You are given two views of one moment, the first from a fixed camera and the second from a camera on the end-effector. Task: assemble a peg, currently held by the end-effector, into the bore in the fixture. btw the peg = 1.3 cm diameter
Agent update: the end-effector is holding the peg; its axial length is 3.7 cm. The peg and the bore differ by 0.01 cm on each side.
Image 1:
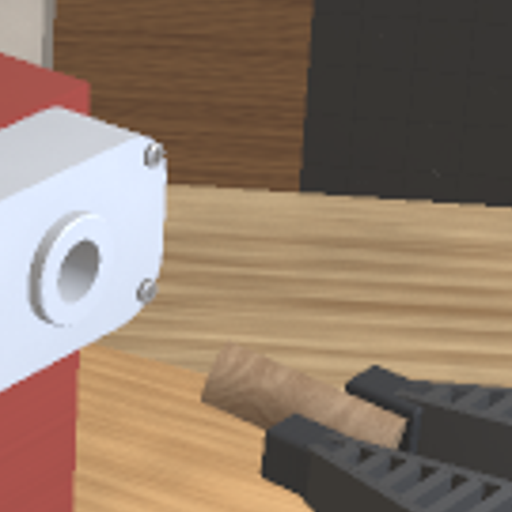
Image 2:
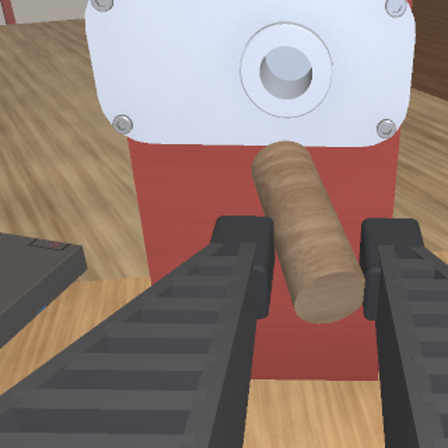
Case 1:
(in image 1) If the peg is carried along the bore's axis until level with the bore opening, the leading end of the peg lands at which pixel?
[79, 318]
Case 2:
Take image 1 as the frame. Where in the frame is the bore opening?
[78, 271]
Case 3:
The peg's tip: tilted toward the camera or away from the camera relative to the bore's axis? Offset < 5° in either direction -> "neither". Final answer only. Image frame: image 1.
toward
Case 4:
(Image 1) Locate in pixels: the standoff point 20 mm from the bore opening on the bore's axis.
[159, 302]
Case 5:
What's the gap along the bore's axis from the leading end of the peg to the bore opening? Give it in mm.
33.7 mm
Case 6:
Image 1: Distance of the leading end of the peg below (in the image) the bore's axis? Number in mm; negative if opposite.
8.6
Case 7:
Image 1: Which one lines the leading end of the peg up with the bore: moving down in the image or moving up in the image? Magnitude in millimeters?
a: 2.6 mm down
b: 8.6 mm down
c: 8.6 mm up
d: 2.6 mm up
c
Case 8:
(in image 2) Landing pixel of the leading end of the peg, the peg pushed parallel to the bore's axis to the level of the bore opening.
[289, 114]
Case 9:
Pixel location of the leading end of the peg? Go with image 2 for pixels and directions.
[281, 166]
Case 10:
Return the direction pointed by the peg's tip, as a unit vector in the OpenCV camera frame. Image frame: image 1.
[-0.89, -0.41, 0.21]
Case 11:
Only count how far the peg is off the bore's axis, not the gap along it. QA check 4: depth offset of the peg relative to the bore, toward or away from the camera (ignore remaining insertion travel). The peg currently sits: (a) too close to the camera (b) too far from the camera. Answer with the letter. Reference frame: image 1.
b
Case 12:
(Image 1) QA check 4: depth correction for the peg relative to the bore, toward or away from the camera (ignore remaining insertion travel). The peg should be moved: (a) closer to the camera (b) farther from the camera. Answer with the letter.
a
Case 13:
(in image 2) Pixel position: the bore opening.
[286, 73]
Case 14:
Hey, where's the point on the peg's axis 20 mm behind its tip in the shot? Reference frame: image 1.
[310, 413]
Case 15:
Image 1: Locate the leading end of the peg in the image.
[215, 371]
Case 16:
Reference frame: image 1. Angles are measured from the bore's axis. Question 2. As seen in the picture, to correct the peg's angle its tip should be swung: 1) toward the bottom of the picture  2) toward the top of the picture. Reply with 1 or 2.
1
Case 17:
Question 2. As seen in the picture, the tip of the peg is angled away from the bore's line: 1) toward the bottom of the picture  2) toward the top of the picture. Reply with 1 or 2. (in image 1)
2
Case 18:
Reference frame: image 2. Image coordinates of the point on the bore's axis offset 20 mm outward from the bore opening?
[281, 97]
